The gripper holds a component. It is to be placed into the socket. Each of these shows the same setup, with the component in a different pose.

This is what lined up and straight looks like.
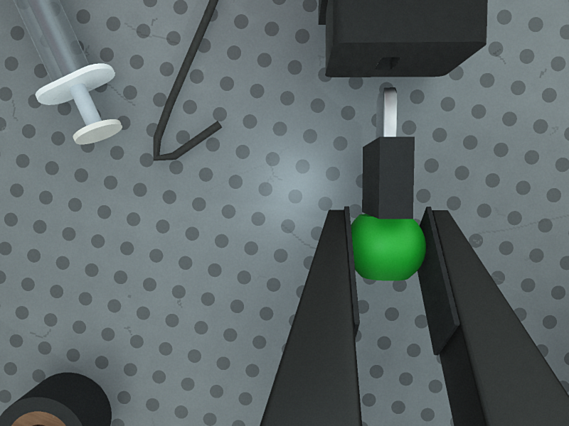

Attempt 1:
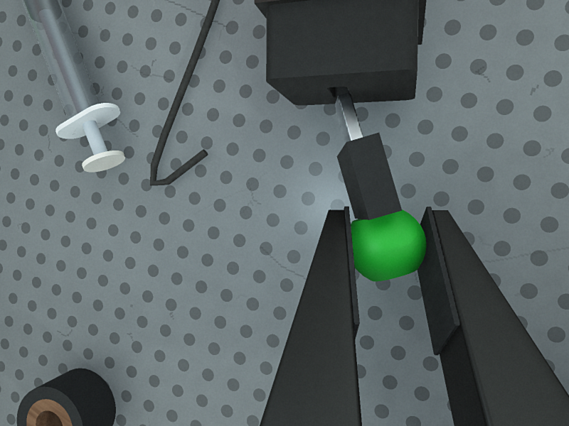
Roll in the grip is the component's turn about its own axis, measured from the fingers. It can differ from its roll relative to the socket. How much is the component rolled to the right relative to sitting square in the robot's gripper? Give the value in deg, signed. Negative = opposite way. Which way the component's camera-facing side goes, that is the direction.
0
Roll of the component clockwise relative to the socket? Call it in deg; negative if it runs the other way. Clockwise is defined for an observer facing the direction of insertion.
14
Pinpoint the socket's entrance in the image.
(339, 92)

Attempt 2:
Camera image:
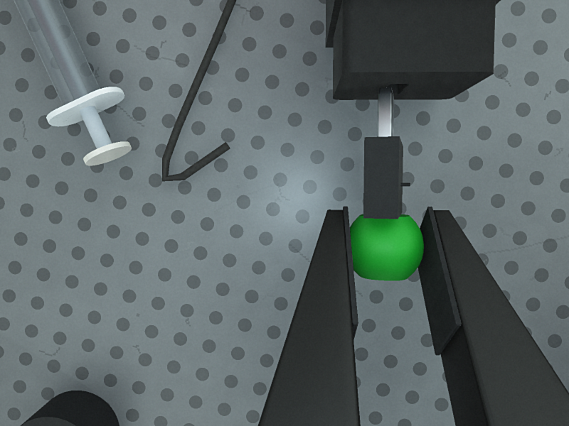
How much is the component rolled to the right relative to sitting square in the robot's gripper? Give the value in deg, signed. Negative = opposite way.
-15
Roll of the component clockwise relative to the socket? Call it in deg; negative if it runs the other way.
-15
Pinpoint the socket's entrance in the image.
(394, 89)

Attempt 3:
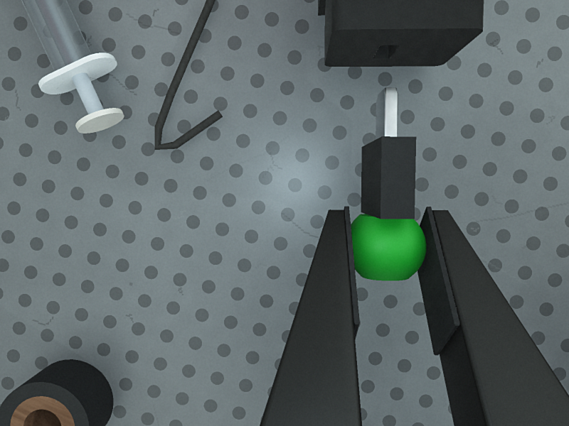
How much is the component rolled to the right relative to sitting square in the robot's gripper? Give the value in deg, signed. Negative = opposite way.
2
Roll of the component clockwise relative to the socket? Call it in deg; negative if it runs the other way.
2
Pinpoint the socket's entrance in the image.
(385, 52)

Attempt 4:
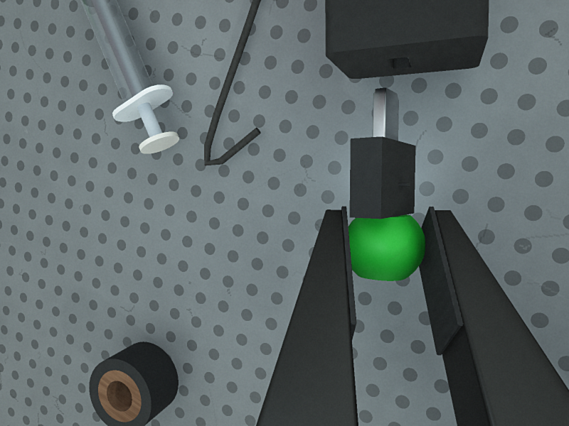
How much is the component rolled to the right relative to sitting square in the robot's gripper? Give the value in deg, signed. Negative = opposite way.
-32
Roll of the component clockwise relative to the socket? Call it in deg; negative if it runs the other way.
-13
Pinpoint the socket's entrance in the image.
(399, 63)

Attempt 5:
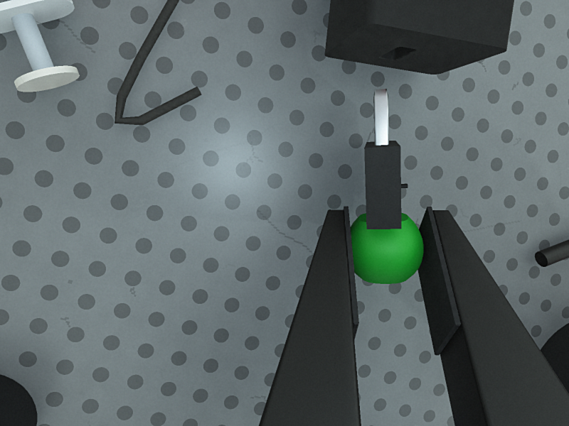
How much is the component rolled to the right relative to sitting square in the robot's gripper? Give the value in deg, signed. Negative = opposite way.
-10
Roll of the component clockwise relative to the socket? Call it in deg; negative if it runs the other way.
-24
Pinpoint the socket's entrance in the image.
(396, 54)

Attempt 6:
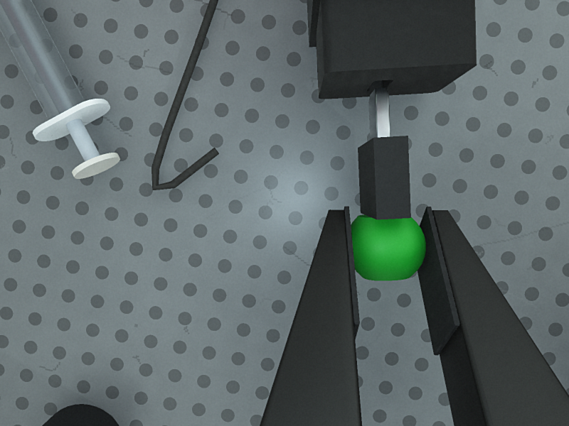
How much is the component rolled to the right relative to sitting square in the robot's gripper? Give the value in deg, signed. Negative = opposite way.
0
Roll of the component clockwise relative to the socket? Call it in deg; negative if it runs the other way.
0
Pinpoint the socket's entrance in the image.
(379, 85)
